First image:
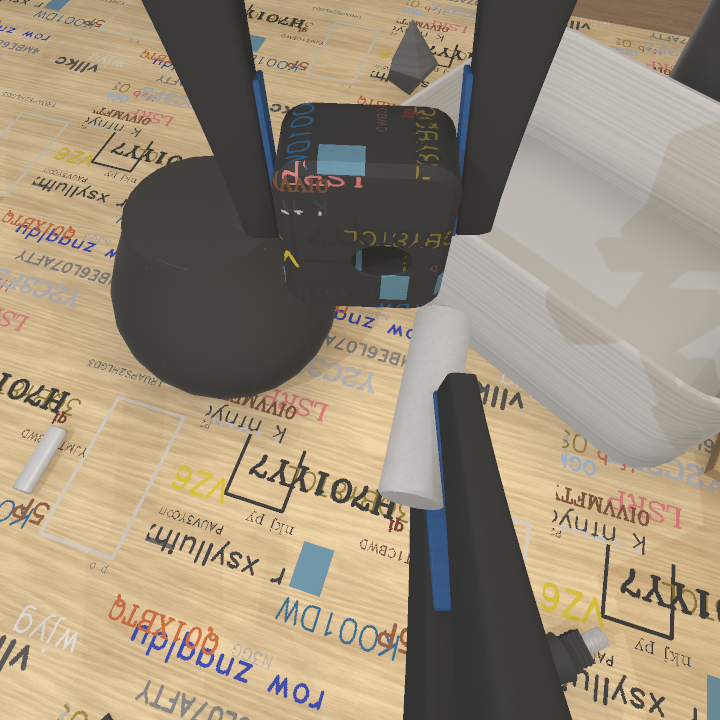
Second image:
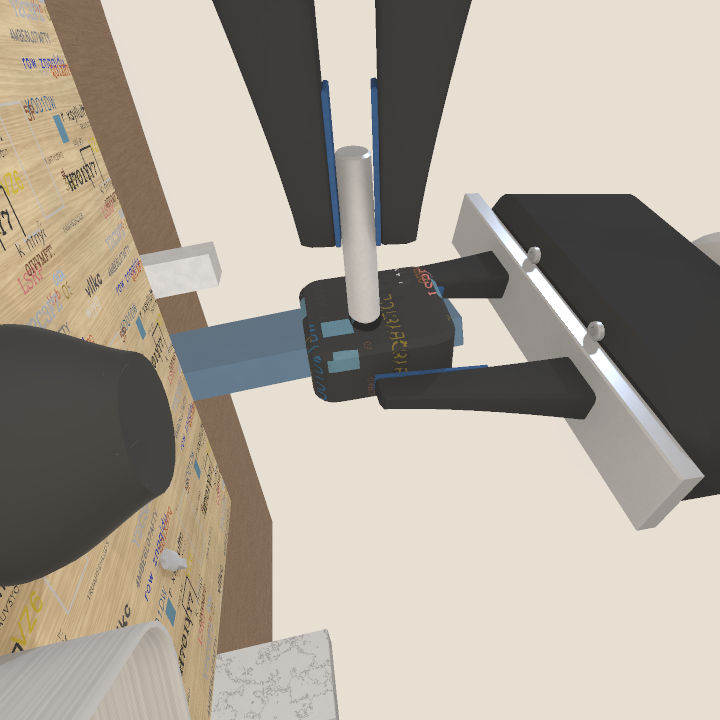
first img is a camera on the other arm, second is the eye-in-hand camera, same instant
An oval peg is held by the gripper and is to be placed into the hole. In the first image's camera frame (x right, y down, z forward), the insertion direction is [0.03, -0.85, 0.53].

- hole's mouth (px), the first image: [381, 262]
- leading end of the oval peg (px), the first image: [444, 315]
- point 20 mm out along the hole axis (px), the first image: [380, 354]
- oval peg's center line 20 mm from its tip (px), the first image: [426, 415]
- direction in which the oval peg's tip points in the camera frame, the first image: [0.22, -0.81, 0.54]
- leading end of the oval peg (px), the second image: [364, 313]
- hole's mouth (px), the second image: [365, 315]
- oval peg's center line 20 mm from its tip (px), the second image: [357, 224]
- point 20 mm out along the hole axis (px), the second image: [360, 246]
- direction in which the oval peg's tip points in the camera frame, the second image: [0.07, 0.83, 0.55]
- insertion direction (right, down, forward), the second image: [0.05, 0.71, 0.70]
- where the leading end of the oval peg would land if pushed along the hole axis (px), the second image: [366, 347]
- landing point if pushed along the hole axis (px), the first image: [441, 270]

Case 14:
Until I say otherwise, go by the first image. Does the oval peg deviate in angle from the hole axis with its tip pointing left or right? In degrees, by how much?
11° right

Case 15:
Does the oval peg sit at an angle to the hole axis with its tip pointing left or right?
right

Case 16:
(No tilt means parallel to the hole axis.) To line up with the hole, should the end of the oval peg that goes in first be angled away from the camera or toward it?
toward

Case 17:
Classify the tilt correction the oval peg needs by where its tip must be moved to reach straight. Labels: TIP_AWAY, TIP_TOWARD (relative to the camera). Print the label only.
TIP_TOWARD

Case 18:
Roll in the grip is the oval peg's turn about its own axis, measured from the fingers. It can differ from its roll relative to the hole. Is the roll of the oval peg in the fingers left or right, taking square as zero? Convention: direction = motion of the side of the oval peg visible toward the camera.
left

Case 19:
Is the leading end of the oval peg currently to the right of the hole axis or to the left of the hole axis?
right

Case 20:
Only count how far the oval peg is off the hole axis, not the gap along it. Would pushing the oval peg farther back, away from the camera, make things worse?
Yes

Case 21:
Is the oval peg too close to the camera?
No.

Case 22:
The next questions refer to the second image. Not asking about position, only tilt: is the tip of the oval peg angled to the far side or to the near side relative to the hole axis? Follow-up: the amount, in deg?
11° to the near side

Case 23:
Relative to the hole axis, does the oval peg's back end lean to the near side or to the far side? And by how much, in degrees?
11° to the far side
